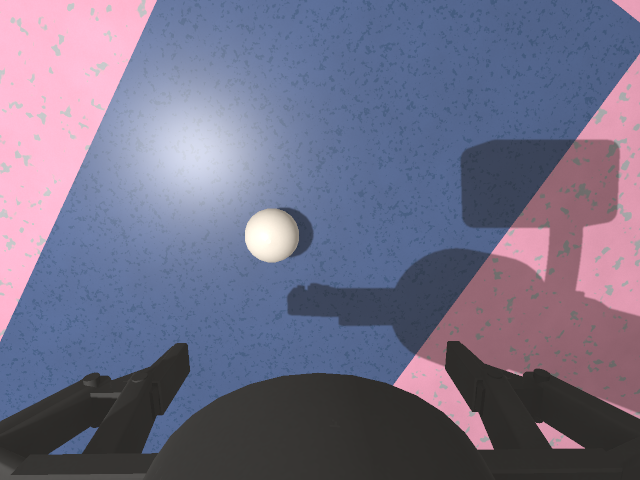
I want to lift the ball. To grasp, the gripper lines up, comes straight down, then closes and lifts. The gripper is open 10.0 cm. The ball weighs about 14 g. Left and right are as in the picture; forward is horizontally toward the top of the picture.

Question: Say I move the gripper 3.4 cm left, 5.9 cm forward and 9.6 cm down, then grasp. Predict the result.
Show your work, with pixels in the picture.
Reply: Open fingertips: (184, 188) and (342, 188)
Their height above the table: 1.9 cm
Way in: clear.
Between the pads: nothing. They close 0.8 cm to the side of it.
Answer: The fingers miss it, and close on air.
